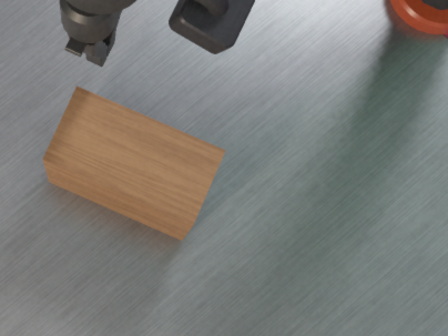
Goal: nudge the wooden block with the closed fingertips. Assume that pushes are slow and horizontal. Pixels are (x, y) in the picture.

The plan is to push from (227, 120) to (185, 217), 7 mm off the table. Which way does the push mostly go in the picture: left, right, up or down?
down

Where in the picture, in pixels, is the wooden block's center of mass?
(131, 167)

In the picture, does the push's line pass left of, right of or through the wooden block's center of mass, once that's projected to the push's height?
Right of it

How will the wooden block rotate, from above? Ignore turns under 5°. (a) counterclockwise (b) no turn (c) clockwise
c
